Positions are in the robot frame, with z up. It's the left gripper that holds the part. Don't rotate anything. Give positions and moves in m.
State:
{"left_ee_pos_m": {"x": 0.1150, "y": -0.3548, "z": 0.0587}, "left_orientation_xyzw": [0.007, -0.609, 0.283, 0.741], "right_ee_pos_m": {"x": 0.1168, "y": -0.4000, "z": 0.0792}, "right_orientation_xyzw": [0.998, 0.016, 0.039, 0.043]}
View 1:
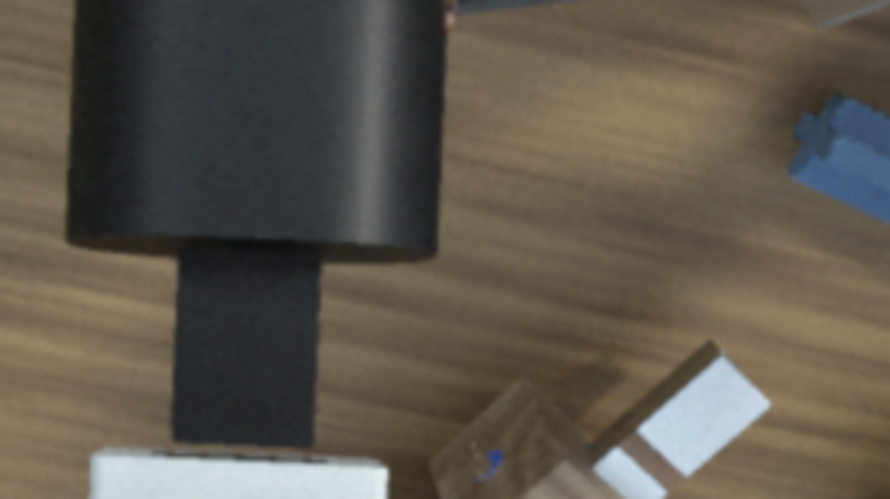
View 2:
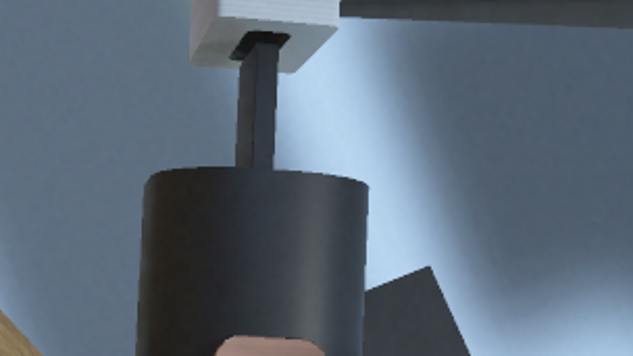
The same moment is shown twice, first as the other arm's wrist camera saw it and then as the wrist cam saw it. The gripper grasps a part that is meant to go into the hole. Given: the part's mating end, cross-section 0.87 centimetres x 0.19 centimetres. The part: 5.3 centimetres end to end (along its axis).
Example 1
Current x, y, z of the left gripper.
{"x": 0.1150, "y": -0.3548, "z": 0.0587}
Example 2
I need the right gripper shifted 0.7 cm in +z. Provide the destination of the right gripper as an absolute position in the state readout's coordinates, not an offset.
{"x": 0.1168, "y": -0.4000, "z": 0.0862}
